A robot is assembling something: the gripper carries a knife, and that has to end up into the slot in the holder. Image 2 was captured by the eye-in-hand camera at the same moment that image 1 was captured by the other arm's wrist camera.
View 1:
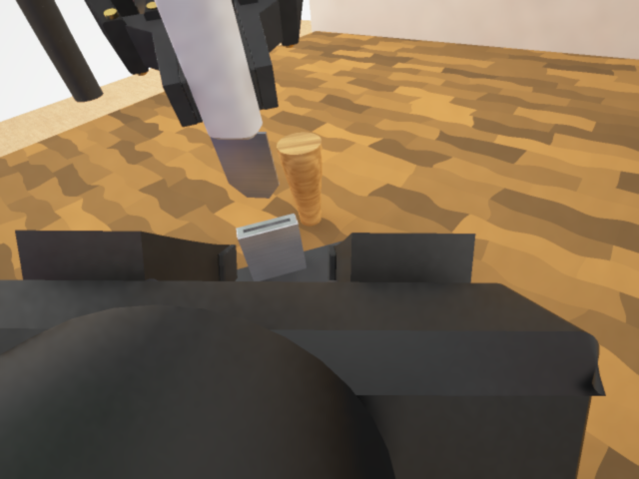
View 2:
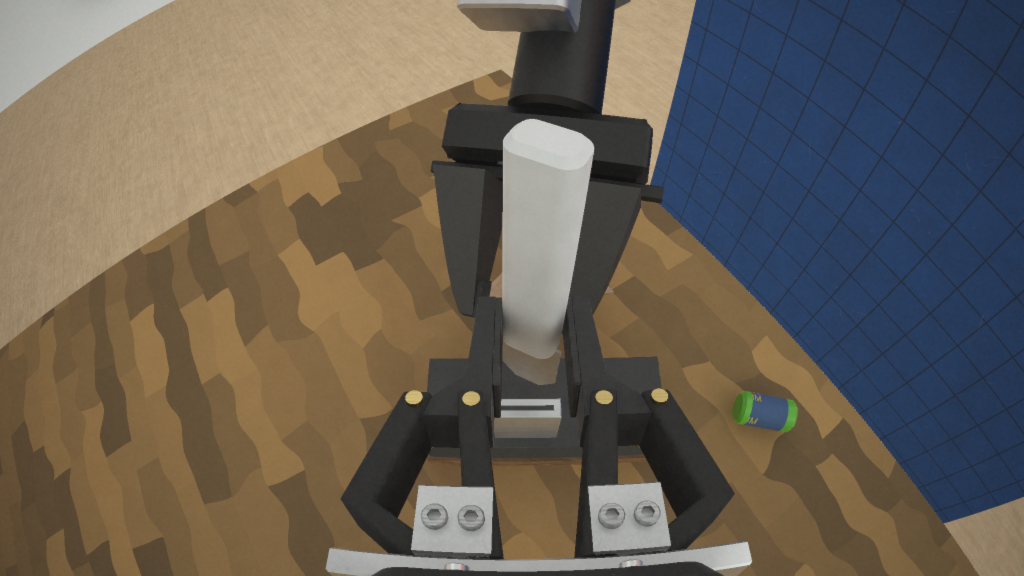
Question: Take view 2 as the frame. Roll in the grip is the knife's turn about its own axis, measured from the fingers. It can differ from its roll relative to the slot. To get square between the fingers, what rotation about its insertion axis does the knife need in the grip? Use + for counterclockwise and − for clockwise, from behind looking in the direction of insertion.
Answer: 27°
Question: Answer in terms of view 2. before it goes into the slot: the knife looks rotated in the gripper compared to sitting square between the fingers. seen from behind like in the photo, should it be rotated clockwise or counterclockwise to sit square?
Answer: counterclockwise
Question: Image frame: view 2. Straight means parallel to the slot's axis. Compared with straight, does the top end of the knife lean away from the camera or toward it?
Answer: away
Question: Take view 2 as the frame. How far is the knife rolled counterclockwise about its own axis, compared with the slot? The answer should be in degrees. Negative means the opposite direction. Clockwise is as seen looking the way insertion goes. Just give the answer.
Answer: -27
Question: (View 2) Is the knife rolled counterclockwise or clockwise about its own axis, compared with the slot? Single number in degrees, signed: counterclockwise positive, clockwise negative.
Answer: -27
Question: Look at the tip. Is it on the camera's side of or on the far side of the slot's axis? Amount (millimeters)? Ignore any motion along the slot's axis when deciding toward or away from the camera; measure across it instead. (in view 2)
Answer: 5.2 mm to the far side
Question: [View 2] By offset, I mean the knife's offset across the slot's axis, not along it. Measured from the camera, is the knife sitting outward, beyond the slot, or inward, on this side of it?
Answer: Outward
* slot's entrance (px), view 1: (266, 225)
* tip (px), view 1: (258, 197)
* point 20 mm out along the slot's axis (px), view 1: (257, 193)
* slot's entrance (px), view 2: (526, 407)
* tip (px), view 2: (527, 379)
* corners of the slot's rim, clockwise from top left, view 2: (499, 405), (554, 405), (554, 410), (499, 410)
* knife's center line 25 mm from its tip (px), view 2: (530, 349)
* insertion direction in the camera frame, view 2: [0.01, 0.54, 0.84]
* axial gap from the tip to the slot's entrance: 21.4 mm
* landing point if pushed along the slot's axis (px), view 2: (526, 397)
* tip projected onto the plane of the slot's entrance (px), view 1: (268, 232)
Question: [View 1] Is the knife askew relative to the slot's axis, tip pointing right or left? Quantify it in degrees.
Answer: 2 degrees right
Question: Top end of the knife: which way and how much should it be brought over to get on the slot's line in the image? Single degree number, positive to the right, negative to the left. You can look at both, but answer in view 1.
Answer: 2°
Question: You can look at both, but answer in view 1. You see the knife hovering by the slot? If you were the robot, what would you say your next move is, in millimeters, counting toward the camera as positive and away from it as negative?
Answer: -5.2 mm
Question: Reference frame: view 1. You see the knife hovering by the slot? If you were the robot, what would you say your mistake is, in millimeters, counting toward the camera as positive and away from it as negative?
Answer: +5.2 mm
